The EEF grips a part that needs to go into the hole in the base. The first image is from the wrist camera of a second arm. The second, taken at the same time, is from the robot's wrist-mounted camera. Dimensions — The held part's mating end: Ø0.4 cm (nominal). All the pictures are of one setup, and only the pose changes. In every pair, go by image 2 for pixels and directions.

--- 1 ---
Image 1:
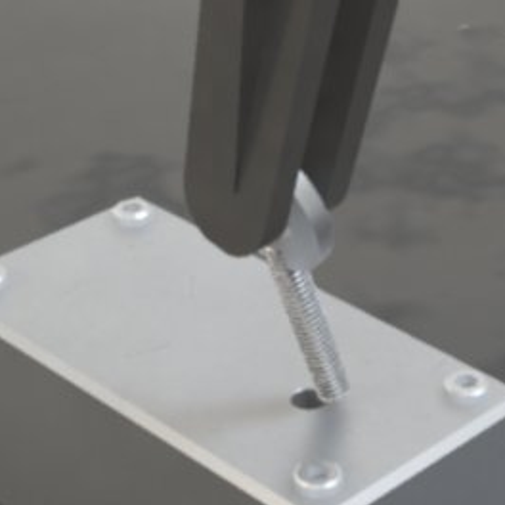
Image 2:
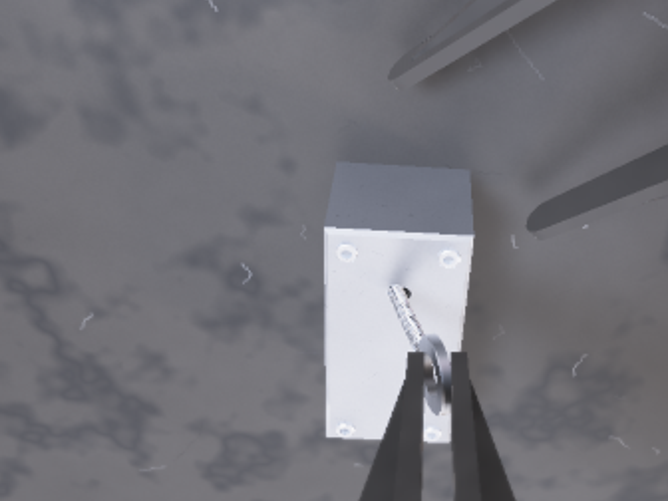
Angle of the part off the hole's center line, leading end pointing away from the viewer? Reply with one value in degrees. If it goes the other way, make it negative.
2
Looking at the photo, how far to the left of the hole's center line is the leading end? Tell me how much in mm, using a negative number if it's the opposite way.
1.9
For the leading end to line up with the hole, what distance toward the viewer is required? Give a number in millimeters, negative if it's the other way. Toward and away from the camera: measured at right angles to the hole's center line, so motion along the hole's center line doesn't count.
-2.1
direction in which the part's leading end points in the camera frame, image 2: [-0.32, -0.55, 0.77]

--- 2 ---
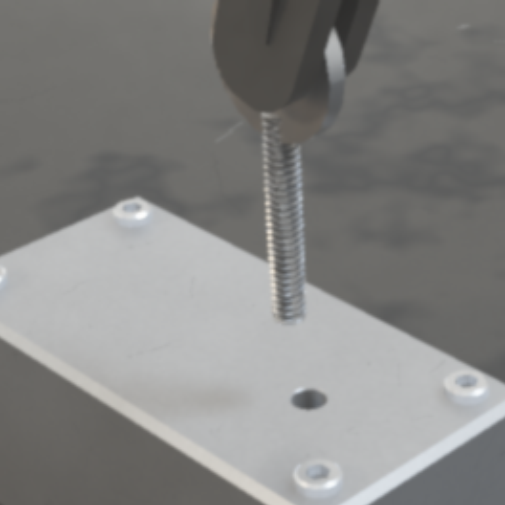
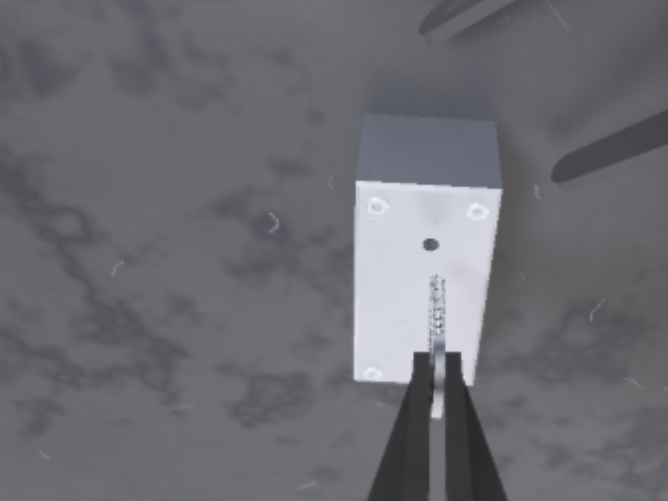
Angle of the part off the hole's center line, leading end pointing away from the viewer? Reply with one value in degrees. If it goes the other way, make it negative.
0
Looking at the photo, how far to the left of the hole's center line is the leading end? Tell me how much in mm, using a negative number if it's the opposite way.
-1.6
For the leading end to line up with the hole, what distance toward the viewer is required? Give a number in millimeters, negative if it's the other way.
1.1
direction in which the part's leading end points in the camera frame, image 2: [0.00, -0.65, 0.76]
